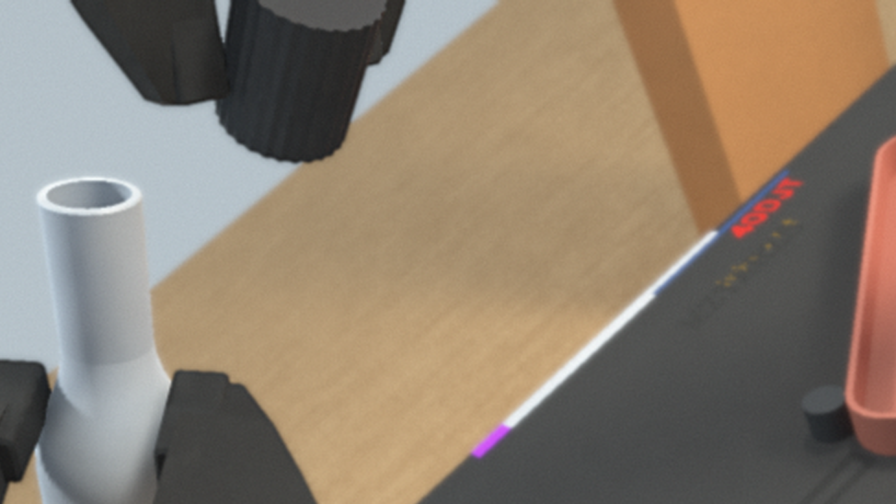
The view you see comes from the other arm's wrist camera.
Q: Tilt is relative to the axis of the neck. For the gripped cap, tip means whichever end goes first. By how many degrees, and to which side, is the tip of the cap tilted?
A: 9° to the left

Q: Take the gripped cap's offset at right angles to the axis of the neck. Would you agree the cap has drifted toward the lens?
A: No

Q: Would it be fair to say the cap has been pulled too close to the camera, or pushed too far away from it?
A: pushed

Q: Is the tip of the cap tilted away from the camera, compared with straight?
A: Yes

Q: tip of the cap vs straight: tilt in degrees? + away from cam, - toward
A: +22°

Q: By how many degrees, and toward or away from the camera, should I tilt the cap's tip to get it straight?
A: 22 degrees, toward the camera.

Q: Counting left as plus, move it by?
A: 22.4 mm

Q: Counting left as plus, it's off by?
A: -22.4 mm

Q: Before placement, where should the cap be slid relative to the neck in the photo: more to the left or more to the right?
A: It should be slid more to the left.
